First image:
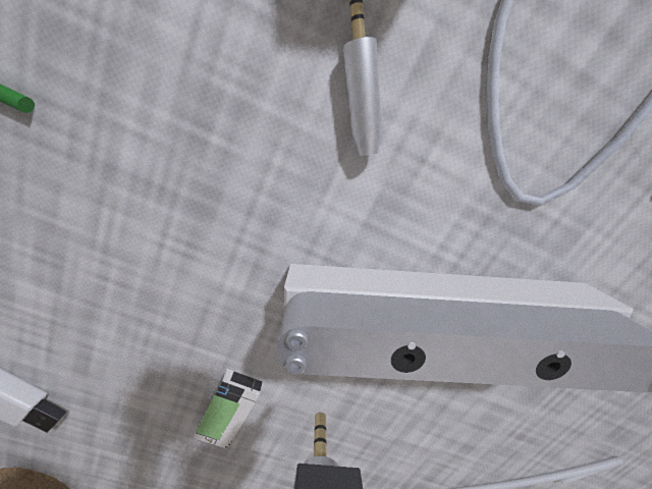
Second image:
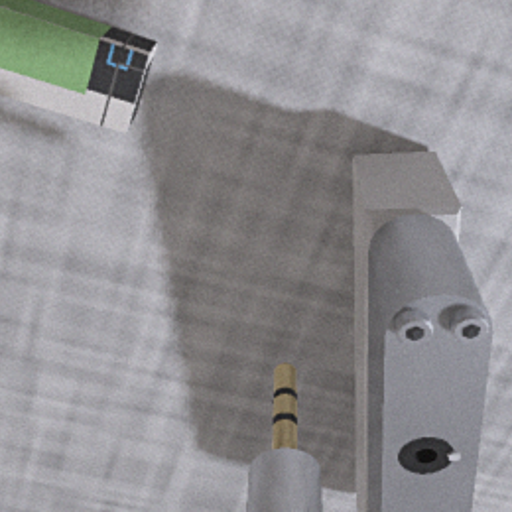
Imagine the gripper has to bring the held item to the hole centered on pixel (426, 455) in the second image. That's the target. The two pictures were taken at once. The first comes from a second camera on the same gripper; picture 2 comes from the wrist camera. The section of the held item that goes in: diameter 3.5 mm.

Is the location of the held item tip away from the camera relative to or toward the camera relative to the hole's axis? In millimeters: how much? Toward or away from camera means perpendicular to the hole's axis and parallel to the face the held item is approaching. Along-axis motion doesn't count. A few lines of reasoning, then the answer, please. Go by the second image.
The second image: tip at (285, 368), hole at (426, 455)
The first image: tip at (320, 414), hole at (408, 359)
Let g be the gap along the axis, d the offset away from the second image's camera, and s the offset to the right in the second image
s ≈ -21.1 mm
In the second image it looks -12.8 mm out along the axis: 0.87 g + 0.49 d + 0.05 s = -12.8
In the first image it looks -30.6 mm across the axis (right is positive): 0.92 d + 0.38 s = -30.6
Solving: g = 0.3 mm, d = -24.5 mm
Answer: toward, 24.5 mm

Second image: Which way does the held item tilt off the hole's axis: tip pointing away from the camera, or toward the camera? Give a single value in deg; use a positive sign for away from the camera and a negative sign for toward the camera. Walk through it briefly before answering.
Tip at (285, 368)
10 mm back along its center line: (284, 438)
If it were straight, that would be at (284, 438)
The difference has a component of 0.0 px toward the camera
At about 4.87 px/mm, that's 0.0 / 4.87 = 0.0 mm
Its tail end leans asin(0.0 / 10) = 0° that way
Answer: 0
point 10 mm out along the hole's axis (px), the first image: (420, 391)
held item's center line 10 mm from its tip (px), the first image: (320, 451)
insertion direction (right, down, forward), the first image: [0.00, -0.34, 0.94]
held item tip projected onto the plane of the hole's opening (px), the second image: (285, 367)
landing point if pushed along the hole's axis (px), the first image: (320, 414)
